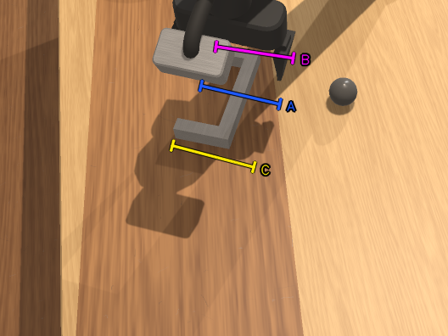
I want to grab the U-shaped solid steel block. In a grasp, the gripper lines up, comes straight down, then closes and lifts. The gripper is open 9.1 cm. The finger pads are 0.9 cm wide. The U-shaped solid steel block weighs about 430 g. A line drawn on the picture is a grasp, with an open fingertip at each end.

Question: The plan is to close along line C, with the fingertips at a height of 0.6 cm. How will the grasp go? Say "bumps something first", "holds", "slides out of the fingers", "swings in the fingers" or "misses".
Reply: misses
